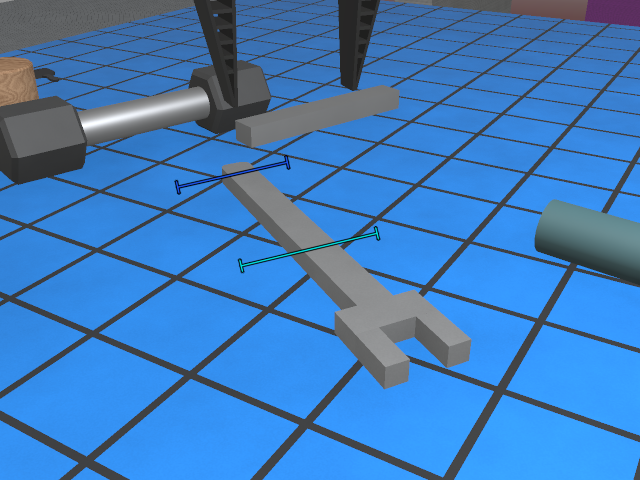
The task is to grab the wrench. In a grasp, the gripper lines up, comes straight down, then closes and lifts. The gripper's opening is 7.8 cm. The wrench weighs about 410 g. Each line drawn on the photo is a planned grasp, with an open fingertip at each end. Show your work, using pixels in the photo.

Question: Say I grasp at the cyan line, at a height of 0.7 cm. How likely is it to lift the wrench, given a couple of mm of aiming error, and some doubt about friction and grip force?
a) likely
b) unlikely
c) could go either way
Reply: Open fingertips: [241, 265] and [377, 233]
Way in: clear.
The fingers overlap it by 0.4 cm from their tips.
Width at the pads: 1.8 cm
Once gripped, the pads press on it head-on.
Weight: about 410 g
Center of mass: [317, 253], 0.3 cm horizontally from the middle of where it's gripped
The pads can hold that.
Answer: a
